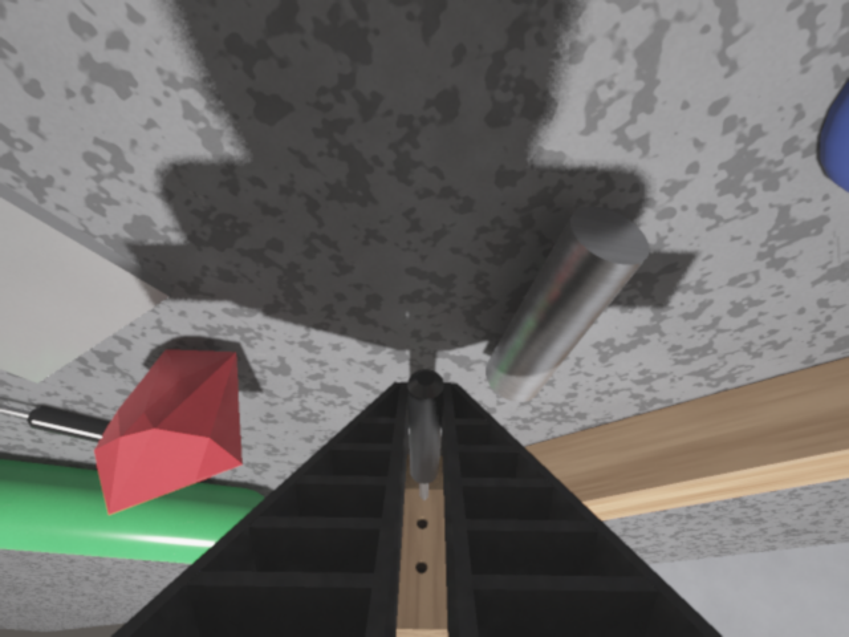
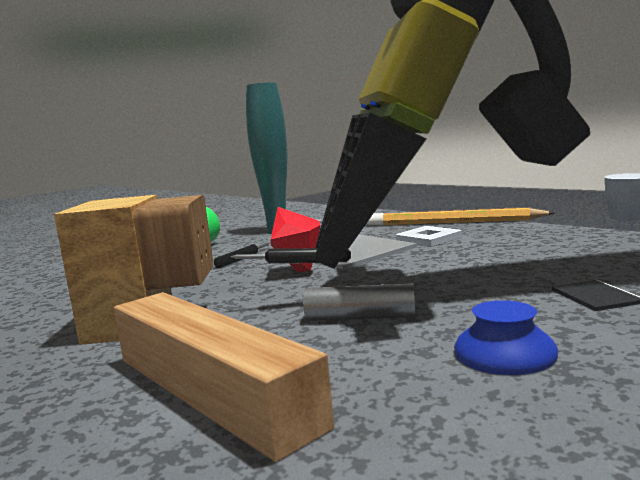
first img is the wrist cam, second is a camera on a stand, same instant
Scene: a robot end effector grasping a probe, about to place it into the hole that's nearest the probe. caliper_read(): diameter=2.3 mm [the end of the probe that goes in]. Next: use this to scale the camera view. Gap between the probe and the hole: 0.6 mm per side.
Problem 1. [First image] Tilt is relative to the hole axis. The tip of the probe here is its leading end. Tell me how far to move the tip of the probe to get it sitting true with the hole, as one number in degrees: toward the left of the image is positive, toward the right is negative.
2°
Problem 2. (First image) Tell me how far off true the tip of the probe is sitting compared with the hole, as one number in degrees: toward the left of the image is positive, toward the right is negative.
-2°
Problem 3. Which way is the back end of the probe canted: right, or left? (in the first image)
It's canted left.
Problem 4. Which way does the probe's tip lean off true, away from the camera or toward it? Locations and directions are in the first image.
Toward
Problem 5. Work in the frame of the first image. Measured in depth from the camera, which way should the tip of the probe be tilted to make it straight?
Away from the camera
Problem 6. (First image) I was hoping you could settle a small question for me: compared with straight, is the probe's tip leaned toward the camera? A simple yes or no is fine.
Yes
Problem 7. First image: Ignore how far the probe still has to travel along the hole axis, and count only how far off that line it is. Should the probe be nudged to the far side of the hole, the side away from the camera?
No
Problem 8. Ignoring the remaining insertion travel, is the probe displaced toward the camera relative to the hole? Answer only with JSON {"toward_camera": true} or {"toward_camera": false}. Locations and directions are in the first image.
{"toward_camera": false}
